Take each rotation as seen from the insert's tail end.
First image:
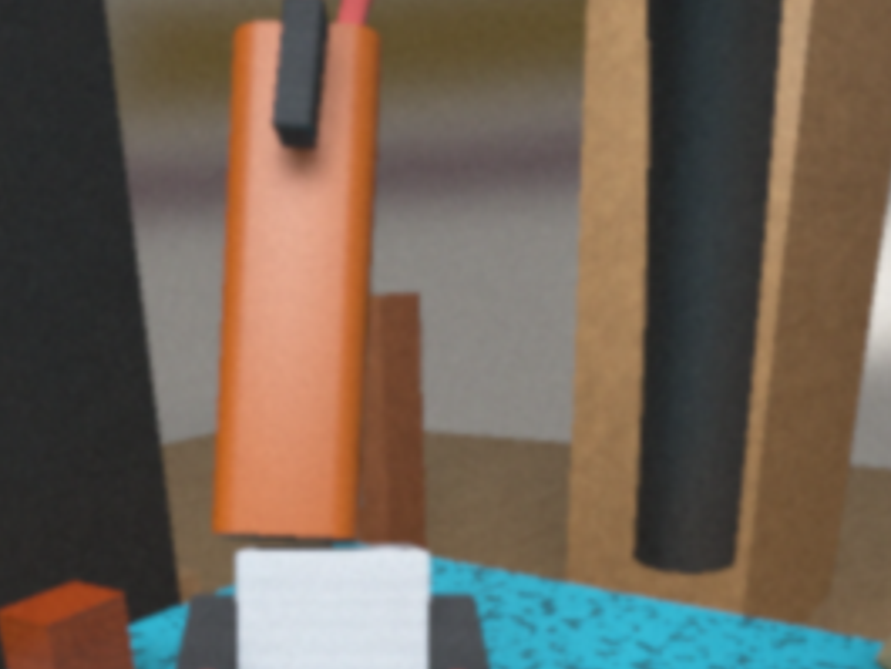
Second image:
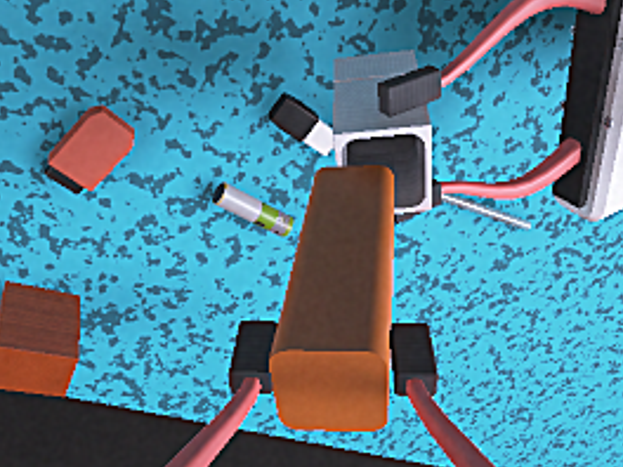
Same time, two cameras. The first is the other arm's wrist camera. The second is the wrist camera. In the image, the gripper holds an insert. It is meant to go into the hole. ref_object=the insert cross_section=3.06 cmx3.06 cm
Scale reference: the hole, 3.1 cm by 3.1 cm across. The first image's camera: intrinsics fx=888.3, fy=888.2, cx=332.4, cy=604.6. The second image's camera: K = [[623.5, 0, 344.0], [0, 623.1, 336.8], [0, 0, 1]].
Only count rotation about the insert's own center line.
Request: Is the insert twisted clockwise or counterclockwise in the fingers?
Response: counterclockwise
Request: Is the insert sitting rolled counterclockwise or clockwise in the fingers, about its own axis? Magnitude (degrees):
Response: counterclockwise, 5 deg
